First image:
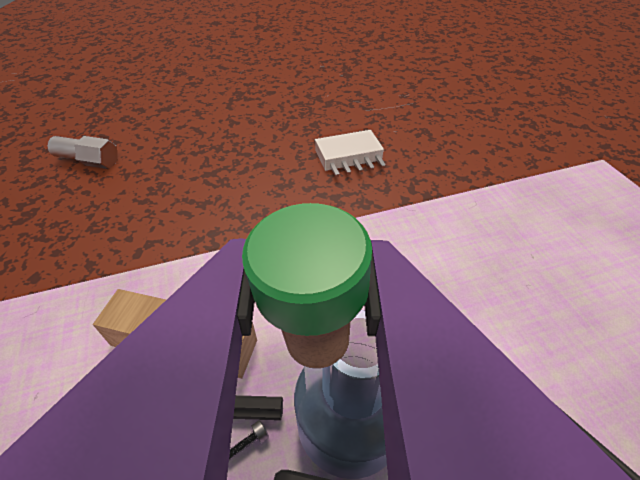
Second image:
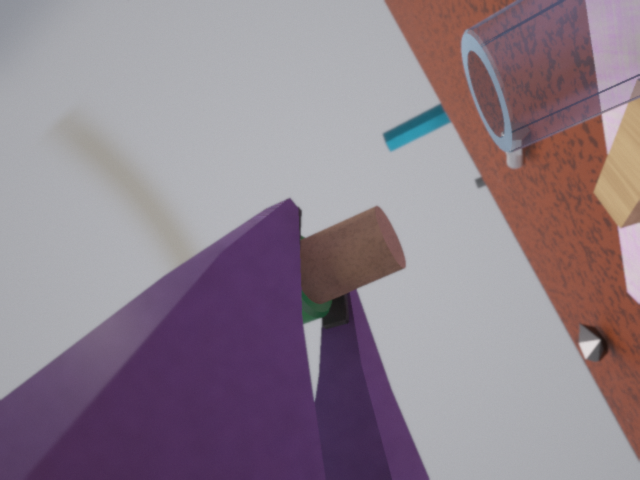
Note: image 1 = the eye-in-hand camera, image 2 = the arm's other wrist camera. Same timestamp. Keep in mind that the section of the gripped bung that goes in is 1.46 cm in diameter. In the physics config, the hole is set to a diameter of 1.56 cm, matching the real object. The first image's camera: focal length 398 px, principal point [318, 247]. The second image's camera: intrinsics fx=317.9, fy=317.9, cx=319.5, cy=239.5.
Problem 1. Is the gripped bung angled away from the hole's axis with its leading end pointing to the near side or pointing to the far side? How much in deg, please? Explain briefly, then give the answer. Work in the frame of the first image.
Leading end at [317, 338]
30 mm back along its center line: [306, 248]
If it were straight, that would be at [315, 245]
The difference has a component of 3.4 px to the near side
At about 4.76 px/mm, that's 3.4 / 4.76 = 0.7 mm
Its back end leans asin(0.7 / 30) = 1° that way, so its leading end points to the far side
=> Far side, 1 deg
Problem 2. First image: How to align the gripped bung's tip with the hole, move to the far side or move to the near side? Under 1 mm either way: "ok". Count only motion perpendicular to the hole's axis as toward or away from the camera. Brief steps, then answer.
The first image: leading end at [317, 338], hole at [360, 341]
The second image: leading end at [391, 236], hole at [485, 95]
Let g be the gap along the axis, d the offset away from the first image's camera, and s the offset to the right in the first image
s ≈ -10.6 mm
In the first image it looks -0.8 mm out along the axis: 0.48 g + 0.88 d + 0.08 s = -0.8
In the second image it looks 23.0 mm out along the axis: 0.98 g + 0.15 d - 0.13 s = 23.0
Solving: g = 24.1 mm, d = -13.1 mm
=> Far side
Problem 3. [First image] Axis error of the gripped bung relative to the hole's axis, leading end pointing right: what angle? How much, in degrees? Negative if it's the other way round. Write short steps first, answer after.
Leading end at [317, 338]
30 mm back along its center line: [306, 248]
If it were straight, that would be at [315, 245]
The difference has a component of 8.0 px left
At about 6.28 px/mm, that's 8.0 / 6.28 = 1.3 mm
Its back end leans asin(1.3 / 30) = 2° that way, so its leading end points right
=> +2
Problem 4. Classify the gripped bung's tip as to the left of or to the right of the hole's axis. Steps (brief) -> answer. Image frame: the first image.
Leading end at [317, 338], hole at [360, 341]
Gap along the axis ≈ 24.2 mm
Pushed straight in, it lands at [318, 383]
Its miss has a component of 39.2 px left
Scale that way ≈ 3.7 px/mm
Offset = 39.2 / 3.7 = 10.6 mm
=> Left
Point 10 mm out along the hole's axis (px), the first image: [363, 323]
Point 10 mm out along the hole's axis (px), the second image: [428, 124]
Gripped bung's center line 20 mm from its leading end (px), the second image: [309, 272]
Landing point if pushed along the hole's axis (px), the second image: [523, 185]
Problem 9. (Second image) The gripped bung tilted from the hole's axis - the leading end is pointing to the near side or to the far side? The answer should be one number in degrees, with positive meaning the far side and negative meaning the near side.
-1
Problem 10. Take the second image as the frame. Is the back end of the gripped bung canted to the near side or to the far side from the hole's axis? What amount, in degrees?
Far side, 1 deg
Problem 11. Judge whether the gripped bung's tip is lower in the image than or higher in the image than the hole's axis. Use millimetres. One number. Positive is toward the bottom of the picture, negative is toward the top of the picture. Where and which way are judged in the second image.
+16.8
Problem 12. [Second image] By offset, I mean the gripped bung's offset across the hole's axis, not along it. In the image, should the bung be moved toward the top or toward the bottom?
Top
